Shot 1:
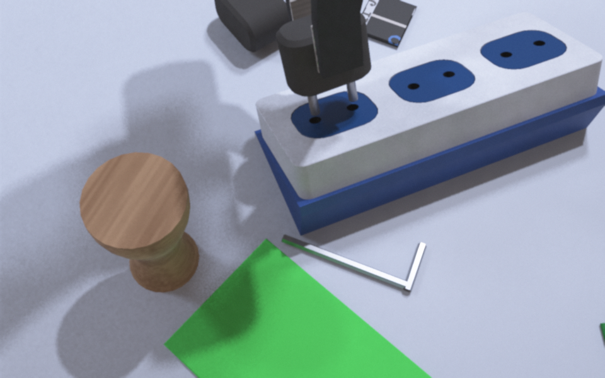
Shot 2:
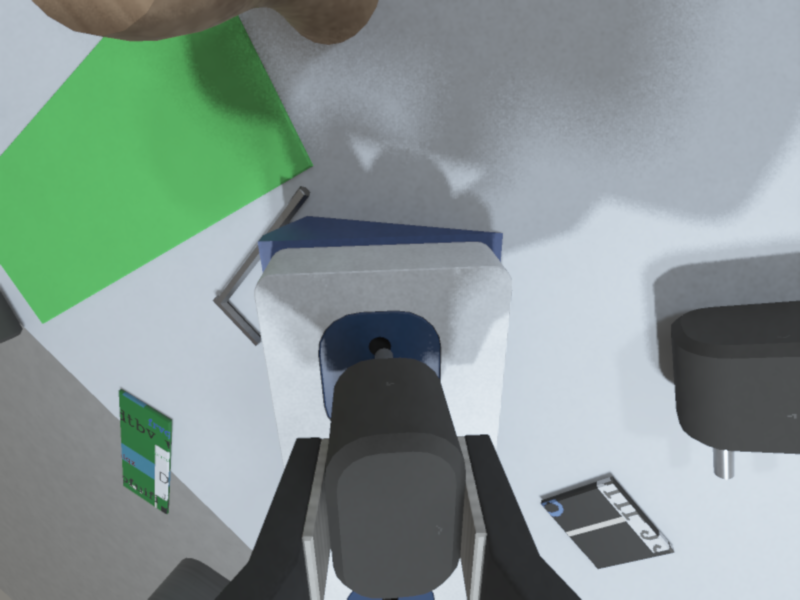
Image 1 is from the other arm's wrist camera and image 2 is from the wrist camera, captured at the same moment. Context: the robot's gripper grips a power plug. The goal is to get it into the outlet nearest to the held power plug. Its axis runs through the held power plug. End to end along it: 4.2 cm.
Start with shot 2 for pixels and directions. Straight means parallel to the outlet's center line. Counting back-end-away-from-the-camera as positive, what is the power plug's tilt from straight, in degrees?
-2 degrees
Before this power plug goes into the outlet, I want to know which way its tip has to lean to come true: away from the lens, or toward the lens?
Toward the lens
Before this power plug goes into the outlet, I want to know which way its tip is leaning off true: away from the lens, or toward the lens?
Away from the lens
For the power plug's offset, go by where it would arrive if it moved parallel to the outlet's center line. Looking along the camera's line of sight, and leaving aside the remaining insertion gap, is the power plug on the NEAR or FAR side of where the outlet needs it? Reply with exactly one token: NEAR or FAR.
FAR
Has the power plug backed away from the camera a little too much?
Yes
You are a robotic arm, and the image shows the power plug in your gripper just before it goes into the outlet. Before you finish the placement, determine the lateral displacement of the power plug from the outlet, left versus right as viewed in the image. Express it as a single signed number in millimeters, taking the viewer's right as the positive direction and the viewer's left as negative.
+1 mm
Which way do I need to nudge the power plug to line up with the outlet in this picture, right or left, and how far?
Left, 1 mm
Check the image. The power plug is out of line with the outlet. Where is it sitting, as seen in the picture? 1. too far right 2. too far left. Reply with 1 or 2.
1
